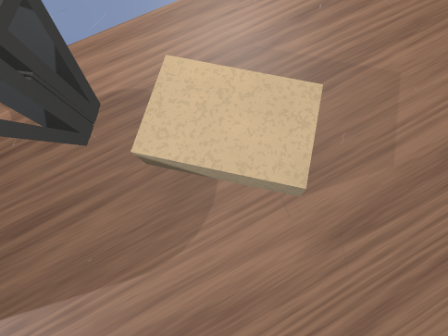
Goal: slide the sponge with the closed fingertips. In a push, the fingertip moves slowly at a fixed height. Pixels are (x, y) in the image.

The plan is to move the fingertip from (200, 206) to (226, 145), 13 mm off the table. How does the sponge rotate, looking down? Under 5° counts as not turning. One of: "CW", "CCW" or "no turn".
no turn

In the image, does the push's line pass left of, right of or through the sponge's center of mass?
Through it

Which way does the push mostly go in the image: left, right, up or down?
up
